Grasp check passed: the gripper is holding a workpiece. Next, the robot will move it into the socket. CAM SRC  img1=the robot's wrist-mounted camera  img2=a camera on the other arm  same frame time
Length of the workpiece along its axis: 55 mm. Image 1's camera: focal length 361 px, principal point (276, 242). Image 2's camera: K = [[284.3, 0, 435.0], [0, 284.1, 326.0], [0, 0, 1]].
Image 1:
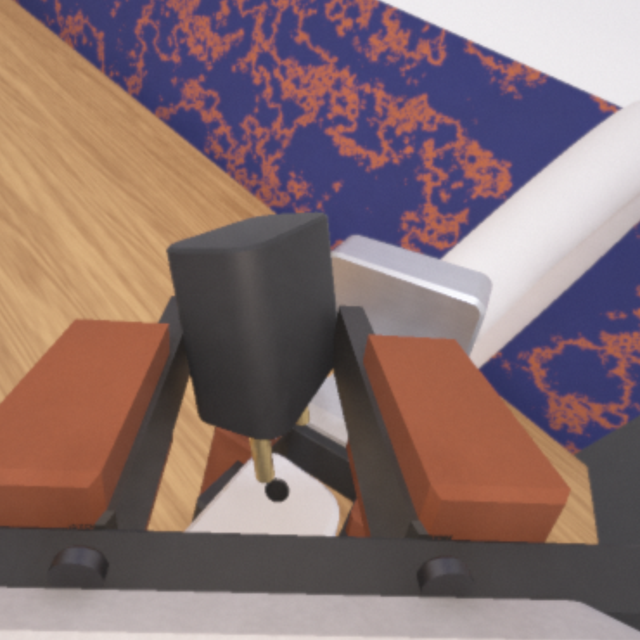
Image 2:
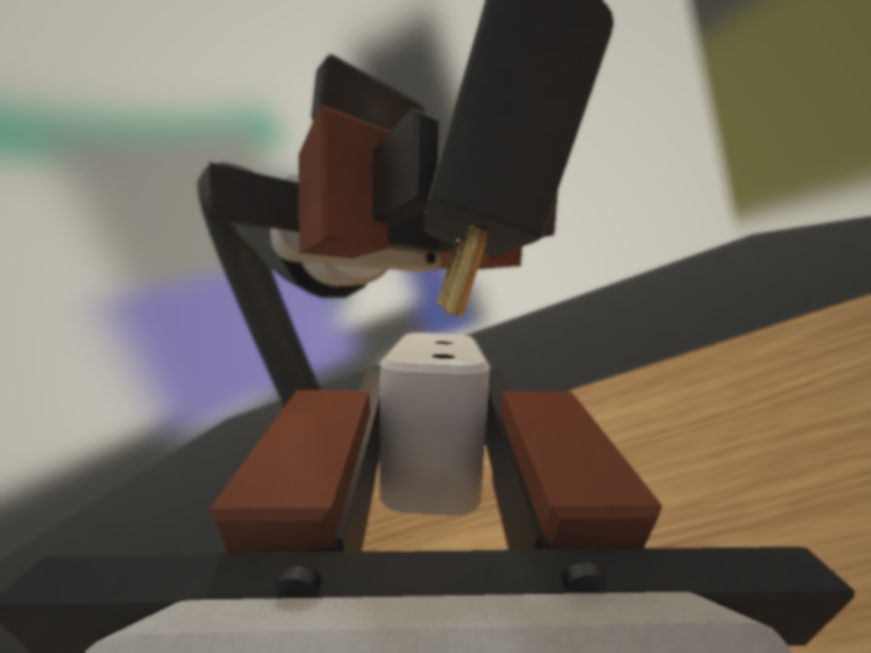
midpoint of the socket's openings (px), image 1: (253, 521)
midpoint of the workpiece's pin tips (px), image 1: (285, 446)
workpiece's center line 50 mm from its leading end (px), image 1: (257, 248)
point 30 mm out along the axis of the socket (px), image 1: (262, 422)
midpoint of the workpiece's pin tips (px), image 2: (447, 310)
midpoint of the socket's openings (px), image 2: (443, 348)
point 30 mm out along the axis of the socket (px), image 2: (447, 241)
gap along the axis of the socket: 11.9 mm
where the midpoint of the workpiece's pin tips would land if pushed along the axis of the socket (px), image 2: (445, 358)
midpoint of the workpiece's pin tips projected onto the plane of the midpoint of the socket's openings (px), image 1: (281, 480)

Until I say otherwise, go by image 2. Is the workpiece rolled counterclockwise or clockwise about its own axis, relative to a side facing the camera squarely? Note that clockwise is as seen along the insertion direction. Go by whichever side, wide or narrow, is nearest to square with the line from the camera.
counterclockwise

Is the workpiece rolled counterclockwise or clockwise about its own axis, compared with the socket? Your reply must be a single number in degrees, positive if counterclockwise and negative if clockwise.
6

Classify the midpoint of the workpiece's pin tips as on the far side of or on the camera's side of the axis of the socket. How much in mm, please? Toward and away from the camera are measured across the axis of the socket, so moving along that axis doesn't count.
camera's side, 12.0 mm

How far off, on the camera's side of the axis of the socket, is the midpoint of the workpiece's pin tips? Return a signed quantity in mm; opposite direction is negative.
12.0

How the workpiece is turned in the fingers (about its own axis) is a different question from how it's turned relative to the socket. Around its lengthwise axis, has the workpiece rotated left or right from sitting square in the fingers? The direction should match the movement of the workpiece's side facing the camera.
left

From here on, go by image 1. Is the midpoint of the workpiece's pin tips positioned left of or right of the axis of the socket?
right

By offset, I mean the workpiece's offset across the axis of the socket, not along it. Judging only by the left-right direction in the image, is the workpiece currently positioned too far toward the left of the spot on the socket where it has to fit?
No
